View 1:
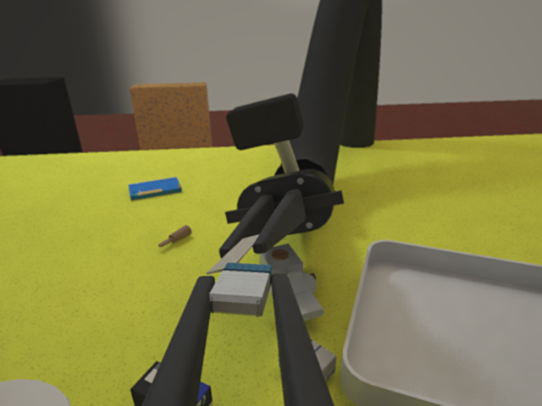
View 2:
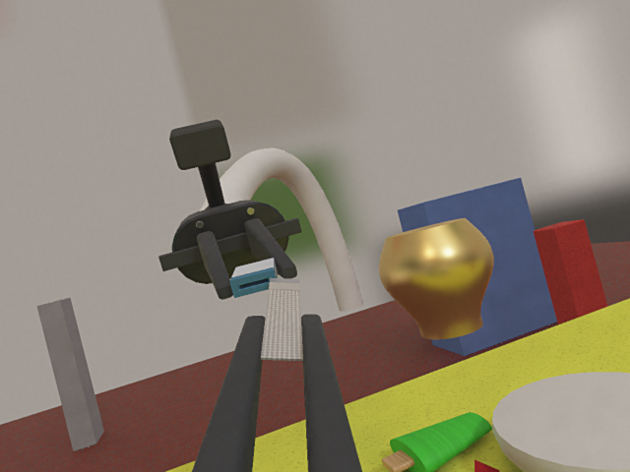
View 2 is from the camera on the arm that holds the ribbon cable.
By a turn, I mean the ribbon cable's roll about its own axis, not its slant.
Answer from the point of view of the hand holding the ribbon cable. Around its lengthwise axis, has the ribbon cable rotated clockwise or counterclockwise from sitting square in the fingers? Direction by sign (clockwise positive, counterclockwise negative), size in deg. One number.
4

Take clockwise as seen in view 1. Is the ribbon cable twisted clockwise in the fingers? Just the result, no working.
No

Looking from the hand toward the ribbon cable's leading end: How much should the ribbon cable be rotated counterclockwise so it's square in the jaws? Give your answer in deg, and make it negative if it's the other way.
4
